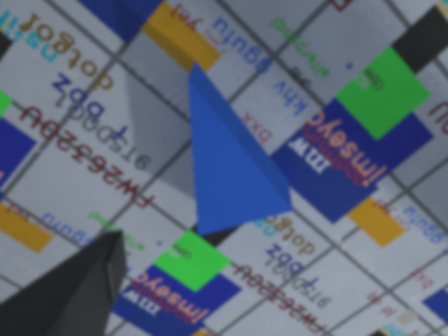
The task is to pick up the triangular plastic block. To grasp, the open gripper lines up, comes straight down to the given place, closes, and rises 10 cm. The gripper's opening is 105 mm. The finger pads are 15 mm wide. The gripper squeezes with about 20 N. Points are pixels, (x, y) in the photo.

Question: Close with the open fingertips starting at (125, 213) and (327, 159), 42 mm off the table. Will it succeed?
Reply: No.
